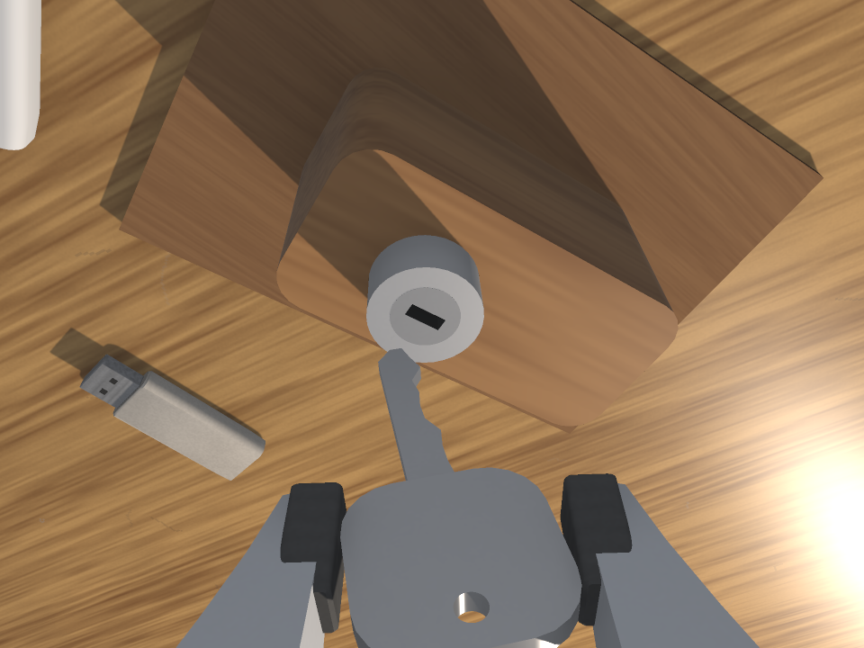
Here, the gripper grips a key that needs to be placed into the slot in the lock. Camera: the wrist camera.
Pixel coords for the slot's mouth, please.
(425, 317)
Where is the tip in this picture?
(396, 354)
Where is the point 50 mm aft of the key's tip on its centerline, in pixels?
(465, 595)
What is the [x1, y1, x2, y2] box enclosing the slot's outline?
[404, 303, 445, 330]
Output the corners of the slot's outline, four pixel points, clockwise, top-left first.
(412, 303), (445, 320), (438, 330), (404, 314)
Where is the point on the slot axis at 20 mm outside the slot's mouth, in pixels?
(428, 391)
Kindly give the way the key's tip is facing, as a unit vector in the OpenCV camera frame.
[-0.20, -0.52, 0.83]
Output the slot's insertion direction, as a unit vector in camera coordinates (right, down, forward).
[-0.03, -0.60, 0.80]
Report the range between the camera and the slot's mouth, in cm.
13.4 cm
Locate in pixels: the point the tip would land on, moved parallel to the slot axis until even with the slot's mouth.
(396, 321)
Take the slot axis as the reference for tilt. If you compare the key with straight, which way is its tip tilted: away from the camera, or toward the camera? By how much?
Away from the camera, 5 degrees
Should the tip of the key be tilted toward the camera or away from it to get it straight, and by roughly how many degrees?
Toward the camera, 5°
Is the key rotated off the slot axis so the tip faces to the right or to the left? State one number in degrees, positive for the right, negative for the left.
-10
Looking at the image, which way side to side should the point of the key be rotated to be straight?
Right
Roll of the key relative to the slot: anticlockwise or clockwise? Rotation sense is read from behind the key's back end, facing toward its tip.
anticlockwise
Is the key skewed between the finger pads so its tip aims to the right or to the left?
left
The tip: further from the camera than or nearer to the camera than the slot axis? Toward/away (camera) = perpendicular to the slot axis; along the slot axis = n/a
further
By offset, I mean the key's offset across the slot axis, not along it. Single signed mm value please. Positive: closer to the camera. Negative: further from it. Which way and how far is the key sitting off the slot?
-1
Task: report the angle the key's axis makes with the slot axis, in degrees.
11 deg
